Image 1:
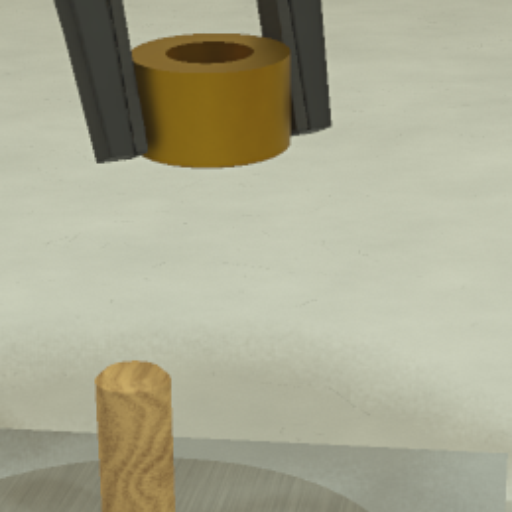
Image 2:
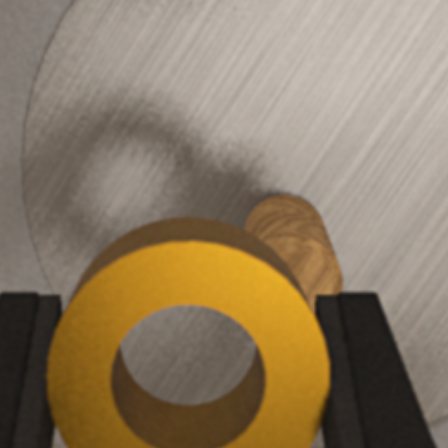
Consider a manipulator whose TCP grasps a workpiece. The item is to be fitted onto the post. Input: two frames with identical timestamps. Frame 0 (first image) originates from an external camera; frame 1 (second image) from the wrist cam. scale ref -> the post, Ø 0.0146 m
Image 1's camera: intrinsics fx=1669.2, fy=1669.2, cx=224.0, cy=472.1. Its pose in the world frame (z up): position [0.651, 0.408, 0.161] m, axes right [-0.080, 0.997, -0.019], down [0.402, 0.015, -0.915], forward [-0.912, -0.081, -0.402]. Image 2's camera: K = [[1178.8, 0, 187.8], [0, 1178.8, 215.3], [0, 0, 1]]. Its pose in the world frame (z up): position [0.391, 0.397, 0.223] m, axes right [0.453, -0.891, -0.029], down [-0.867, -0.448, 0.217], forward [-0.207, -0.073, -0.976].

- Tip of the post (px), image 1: (132, 370)
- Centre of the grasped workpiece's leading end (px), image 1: (211, 144)
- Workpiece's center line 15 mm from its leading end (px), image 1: (210, 62)
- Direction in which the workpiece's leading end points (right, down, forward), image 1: [0.02, 0.88, 0.47]
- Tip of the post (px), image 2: (295, 286)
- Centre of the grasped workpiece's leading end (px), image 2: (188, 339)
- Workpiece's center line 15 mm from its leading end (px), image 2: (188, 376)
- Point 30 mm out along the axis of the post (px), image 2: (309, 352)
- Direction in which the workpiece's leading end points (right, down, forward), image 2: [0.00, -0.15, 0.99]
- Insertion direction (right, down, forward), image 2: [0.03, -0.22, 0.98]
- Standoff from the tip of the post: 43.3 mm
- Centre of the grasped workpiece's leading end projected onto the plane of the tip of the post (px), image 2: (196, 247)
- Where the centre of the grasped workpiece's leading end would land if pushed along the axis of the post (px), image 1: (216, 368)
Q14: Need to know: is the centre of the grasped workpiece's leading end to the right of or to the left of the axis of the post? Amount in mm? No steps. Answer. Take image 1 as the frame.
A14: Right, 16.2 mm
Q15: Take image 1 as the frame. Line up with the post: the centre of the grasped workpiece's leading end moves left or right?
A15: Left
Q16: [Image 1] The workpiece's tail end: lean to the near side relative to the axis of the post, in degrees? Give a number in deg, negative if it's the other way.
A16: 4
